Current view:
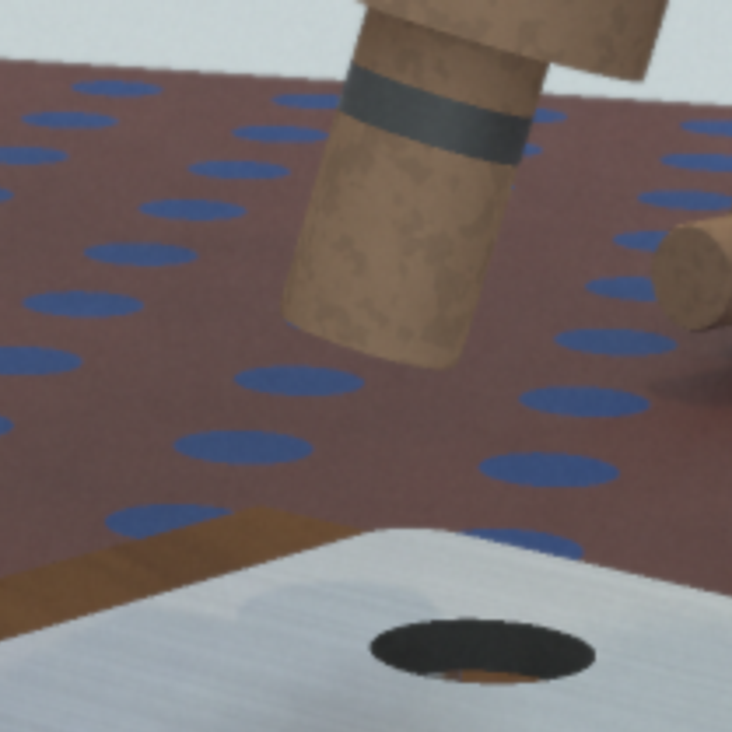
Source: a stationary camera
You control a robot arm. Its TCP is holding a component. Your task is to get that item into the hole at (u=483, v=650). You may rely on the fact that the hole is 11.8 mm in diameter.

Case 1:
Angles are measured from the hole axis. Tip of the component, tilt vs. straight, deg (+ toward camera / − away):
4°
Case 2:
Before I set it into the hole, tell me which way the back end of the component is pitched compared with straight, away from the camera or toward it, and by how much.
Away from the camera by 4°
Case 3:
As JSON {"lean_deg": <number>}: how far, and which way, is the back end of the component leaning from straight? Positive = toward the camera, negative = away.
{"lean_deg": -4}
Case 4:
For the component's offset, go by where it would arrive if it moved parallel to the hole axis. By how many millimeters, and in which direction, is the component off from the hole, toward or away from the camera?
17.6 mm away from the camera
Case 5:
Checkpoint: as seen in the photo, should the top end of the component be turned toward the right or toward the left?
left
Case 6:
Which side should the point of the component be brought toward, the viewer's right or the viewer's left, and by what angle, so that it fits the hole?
The viewer's right, 15°
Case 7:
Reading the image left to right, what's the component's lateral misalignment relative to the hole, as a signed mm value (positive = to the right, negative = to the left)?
-6.8 mm
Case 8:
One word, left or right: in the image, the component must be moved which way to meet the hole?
right
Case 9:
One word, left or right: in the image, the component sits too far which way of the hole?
left
